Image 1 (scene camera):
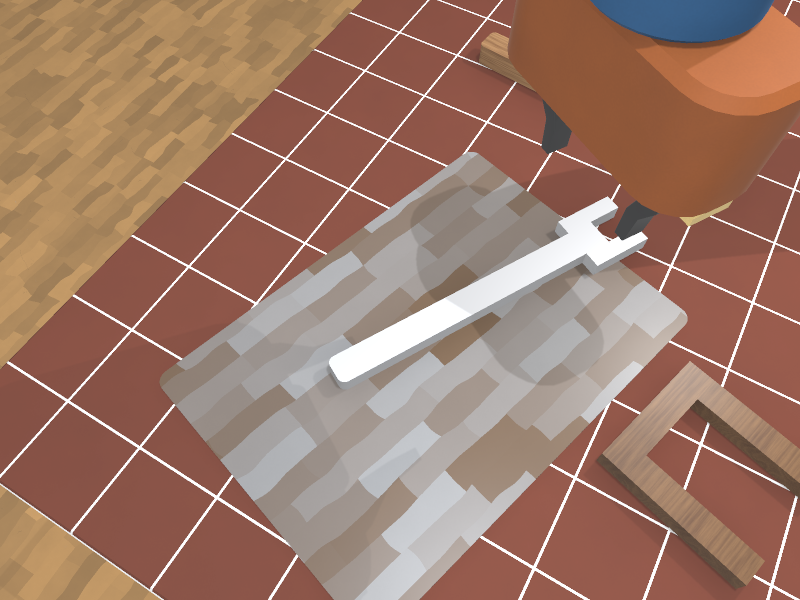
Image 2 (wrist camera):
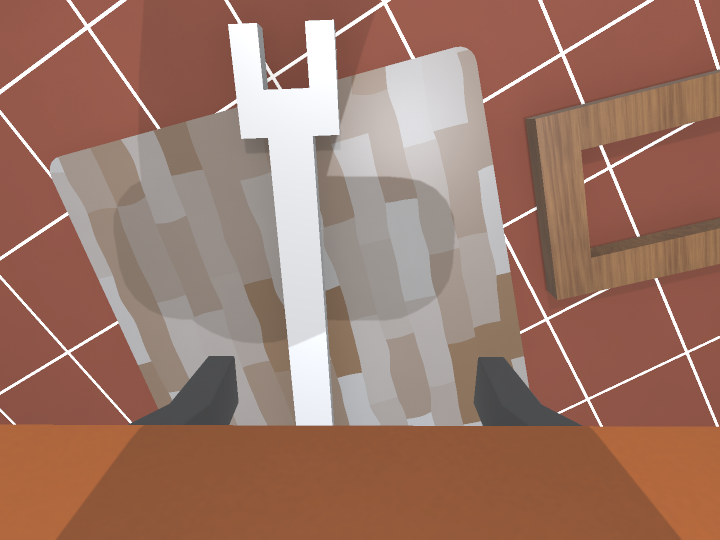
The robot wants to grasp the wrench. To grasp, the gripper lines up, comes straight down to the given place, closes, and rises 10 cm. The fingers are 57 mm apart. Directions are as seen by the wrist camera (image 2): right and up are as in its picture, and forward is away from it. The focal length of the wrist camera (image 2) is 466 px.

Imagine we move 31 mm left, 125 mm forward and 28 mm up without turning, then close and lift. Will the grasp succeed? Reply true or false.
true

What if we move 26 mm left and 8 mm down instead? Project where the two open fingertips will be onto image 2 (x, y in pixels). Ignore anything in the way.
(128, 413) and (367, 413)

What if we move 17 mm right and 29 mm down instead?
(308, 503) and (546, 503)
